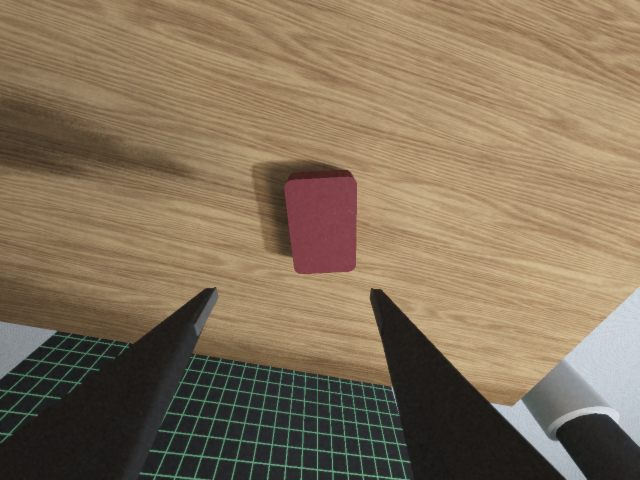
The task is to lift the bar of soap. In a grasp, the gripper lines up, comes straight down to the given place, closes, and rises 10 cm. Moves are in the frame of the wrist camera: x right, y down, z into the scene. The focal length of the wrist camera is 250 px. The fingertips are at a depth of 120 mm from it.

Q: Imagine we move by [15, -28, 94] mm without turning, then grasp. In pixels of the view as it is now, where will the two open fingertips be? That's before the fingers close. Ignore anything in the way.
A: [280, 236] and [366, 237]

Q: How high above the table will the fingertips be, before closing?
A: 8 mm

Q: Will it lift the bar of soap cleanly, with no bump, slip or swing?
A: Yes.

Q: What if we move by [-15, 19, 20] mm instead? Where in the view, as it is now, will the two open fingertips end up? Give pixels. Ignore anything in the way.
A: [205, 317] and [335, 318]

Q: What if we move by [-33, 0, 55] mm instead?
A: [202, 276] and [307, 276]

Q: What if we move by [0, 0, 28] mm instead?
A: [237, 282] and [360, 283]

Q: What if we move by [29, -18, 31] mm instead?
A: [286, 251] and [407, 252]

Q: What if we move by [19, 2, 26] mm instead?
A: [269, 285] and [394, 286]

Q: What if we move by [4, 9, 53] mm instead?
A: [255, 288] and [361, 289]

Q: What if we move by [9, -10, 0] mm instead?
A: [237, 271] and [389, 272]

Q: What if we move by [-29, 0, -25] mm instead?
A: [114, 306] and [308, 307]
